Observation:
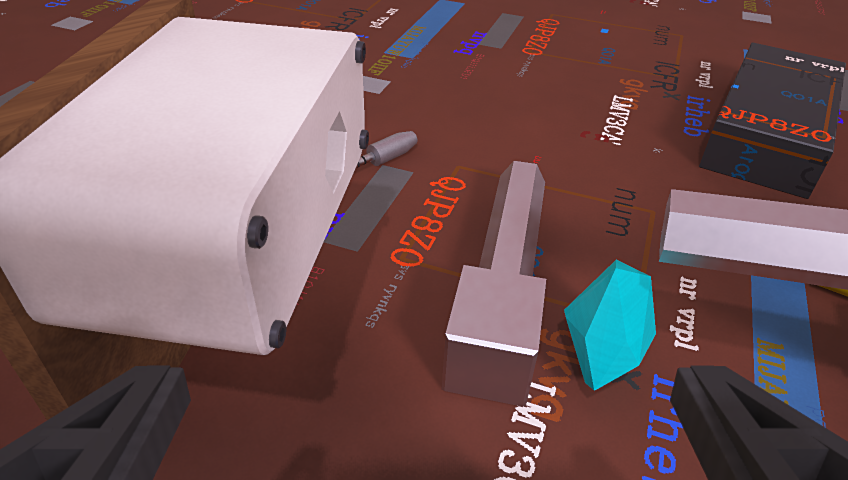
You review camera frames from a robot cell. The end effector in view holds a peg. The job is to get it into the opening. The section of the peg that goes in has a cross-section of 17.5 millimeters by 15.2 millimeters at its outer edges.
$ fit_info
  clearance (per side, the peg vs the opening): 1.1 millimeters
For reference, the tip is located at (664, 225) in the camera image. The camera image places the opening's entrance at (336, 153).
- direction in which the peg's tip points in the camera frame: [-0.95, -0.15, 0.28]
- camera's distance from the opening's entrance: 15.4 cm
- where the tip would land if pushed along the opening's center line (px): (336, 187)
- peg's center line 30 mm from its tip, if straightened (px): (797, 241)
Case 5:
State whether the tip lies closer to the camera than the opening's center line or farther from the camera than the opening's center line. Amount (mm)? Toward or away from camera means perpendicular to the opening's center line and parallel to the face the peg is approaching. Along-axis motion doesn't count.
farther, 3 mm
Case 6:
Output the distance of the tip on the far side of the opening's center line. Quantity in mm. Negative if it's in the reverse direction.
+3
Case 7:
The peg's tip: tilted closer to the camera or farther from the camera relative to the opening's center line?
farther
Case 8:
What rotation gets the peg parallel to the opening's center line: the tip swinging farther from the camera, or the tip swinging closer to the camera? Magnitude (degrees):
closer, 11°
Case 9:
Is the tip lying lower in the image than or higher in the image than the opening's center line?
lower
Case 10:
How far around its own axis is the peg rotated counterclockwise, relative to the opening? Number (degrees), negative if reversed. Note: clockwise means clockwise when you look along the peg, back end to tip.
+1
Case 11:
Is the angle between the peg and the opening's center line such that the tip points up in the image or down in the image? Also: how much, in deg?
up, 1°
